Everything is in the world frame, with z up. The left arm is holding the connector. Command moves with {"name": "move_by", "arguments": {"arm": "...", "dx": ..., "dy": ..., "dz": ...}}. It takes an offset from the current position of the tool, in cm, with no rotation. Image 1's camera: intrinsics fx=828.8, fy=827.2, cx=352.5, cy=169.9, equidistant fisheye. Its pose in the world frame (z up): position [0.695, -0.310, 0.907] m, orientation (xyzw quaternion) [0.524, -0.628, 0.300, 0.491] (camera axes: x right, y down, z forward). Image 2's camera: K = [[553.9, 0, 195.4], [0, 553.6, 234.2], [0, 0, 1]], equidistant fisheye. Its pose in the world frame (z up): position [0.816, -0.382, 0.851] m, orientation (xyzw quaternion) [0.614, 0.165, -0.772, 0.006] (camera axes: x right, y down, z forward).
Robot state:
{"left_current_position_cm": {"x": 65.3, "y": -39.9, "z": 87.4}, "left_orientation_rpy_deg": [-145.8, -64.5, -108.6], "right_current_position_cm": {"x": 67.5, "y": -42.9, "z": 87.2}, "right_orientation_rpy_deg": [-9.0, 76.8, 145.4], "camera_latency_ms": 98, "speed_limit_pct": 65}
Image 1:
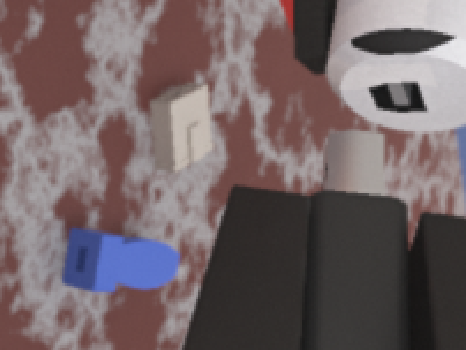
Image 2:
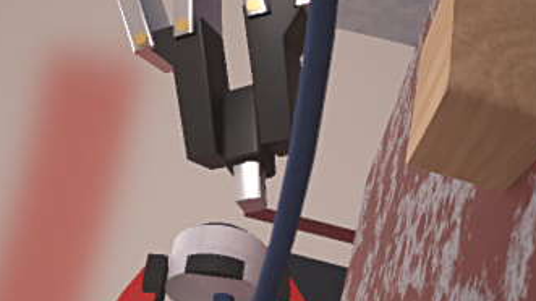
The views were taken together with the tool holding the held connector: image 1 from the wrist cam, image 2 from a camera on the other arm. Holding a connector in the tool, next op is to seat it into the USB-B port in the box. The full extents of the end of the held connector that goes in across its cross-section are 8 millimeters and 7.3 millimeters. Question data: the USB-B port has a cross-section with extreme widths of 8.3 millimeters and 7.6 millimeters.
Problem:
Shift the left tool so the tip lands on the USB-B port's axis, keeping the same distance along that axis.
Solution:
{"name": "move_by", "arguments": {"arm": "left", "dx": -0.3, "dy": -0.4, "dz": 0.4}}
